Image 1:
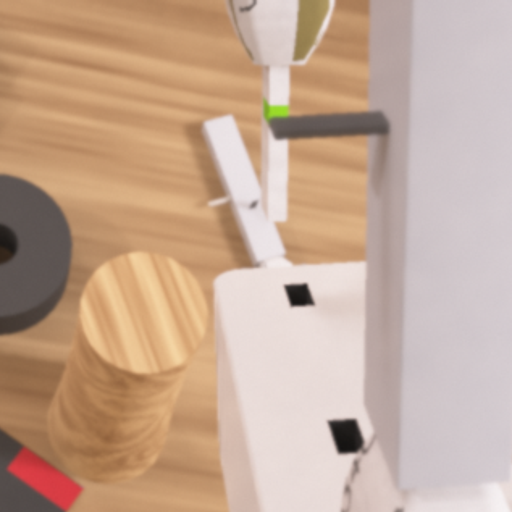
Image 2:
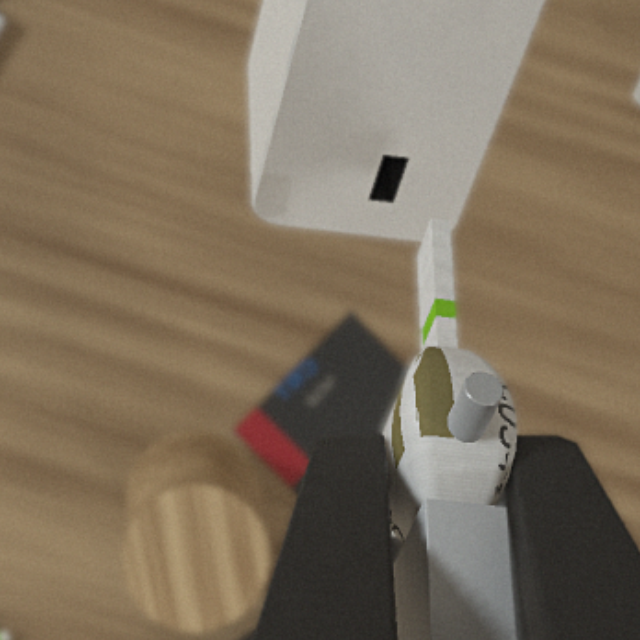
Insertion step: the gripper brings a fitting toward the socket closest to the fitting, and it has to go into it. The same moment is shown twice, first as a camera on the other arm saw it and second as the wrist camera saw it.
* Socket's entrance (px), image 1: x=299, y=294
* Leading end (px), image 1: x=273, y=214
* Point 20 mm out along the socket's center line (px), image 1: x=297, y=56
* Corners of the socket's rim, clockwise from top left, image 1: x=284, y=284, x=306, y=283, x=314, y=305, x=291, y=306
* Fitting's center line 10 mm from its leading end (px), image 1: x=275, y=88
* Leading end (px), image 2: x=433, y=237
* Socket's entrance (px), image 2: x=388, y=179
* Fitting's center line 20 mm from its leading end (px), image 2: x=444, y=465
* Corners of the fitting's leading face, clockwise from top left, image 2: x=431, y=217, x=450, y=219, x=435, y=256, x=416, y=254
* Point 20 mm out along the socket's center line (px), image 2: x=410, y=376
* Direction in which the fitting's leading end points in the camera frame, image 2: [0.00, -0.78, 0.63]
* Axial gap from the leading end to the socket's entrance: 8.0 mm
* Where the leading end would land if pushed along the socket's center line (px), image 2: x=423, y=163
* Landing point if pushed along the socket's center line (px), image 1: x=274, y=306
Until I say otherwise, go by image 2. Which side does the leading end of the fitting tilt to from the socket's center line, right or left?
Right
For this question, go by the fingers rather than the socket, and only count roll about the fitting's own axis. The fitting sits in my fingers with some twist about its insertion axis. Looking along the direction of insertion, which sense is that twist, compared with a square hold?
Clockwise
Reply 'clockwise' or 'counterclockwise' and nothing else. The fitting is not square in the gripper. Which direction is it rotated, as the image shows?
clockwise
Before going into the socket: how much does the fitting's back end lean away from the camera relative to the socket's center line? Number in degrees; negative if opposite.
3
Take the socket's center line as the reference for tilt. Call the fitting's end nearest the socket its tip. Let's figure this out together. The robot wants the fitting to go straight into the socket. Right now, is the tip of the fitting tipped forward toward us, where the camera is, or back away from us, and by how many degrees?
Forward toward us, 3 degrees.
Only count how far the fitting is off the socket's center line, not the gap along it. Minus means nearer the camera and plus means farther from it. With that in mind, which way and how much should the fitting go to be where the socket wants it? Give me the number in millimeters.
+1.2 mm
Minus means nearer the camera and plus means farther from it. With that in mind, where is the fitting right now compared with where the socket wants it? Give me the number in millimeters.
-1.2 mm
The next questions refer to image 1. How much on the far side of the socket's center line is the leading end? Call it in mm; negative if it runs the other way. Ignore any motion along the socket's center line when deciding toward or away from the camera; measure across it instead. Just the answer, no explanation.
-2.3
